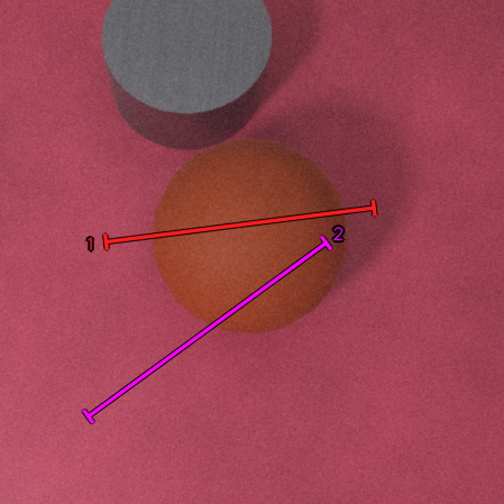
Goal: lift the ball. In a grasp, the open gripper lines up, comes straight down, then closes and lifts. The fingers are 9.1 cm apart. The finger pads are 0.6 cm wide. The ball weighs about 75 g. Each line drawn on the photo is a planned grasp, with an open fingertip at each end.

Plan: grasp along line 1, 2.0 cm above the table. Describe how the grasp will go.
It's held firmly, and lifts cleanly.
